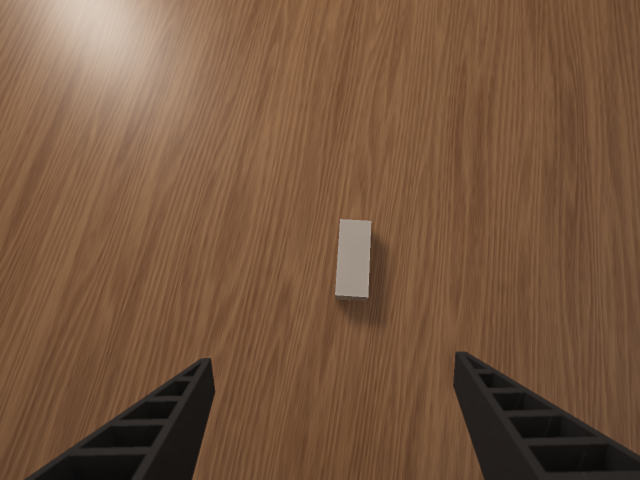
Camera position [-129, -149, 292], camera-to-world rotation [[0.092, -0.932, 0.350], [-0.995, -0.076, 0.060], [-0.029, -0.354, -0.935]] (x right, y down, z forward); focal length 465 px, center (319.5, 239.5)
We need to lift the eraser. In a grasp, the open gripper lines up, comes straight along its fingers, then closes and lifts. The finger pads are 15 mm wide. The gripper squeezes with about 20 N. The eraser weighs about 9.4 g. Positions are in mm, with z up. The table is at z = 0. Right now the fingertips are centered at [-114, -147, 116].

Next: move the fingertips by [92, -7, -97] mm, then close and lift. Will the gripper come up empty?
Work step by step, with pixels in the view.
Open fingertips: [287, 237] and [427, 232]
Their height above the table: 19 mm
Way in: clear.
Between the pads: nothing. They close 4 mm short of it.
Answer: Yes

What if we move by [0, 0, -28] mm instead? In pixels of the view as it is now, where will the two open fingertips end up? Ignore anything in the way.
[229, 380] and [437, 375]

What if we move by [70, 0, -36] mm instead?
[255, 234] and [435, 228]

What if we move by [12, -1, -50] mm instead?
[246, 358] and [431, 353]

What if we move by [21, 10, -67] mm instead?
[233, 342] and [403, 338]
